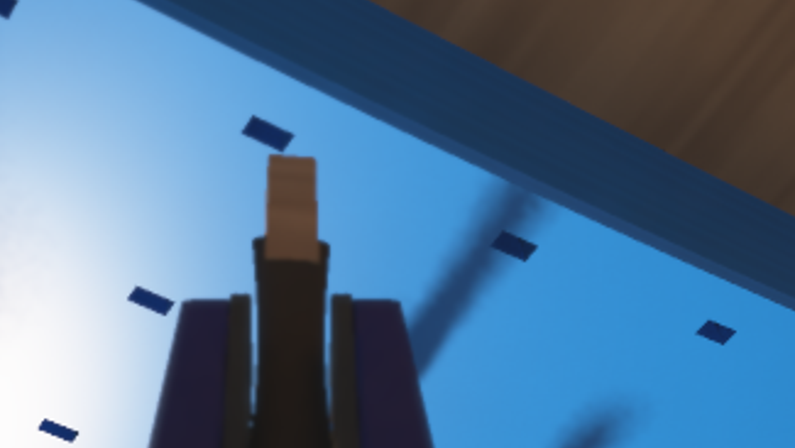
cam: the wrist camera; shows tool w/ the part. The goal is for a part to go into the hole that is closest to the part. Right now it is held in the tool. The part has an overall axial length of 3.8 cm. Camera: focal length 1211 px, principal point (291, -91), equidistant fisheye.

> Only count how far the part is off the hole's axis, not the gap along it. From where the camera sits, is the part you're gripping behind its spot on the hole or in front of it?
In front
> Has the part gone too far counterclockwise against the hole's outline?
Yes
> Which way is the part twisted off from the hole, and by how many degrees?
Counterclockwise, 24.2°
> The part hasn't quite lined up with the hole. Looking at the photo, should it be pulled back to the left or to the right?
It should be pulled back to the left.
